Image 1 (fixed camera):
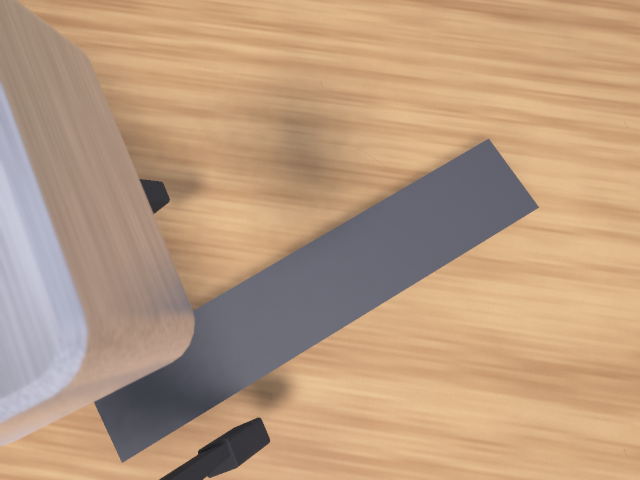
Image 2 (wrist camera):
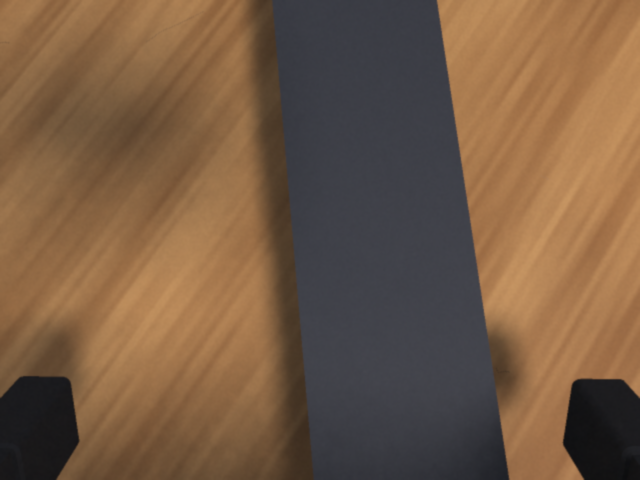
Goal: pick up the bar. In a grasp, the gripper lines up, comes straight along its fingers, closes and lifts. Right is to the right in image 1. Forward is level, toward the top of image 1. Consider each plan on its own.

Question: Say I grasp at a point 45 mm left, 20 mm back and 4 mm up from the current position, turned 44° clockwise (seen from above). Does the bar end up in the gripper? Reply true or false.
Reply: false

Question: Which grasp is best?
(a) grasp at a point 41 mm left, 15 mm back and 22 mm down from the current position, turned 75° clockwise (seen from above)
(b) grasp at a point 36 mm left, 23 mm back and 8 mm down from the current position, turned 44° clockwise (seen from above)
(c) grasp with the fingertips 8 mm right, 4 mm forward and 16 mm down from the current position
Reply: (c)

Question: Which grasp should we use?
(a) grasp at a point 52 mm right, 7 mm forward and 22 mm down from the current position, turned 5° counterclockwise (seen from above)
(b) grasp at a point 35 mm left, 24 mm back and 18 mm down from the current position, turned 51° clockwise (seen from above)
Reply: (a)

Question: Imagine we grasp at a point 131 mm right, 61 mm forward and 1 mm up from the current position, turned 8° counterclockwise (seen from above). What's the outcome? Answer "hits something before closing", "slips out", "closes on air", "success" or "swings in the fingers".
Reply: closes on air

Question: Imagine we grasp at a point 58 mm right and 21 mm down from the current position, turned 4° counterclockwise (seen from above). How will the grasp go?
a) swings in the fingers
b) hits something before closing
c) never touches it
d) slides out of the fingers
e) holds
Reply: e

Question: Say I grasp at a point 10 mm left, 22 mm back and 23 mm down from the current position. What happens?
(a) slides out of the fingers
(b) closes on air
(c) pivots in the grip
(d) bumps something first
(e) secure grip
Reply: e
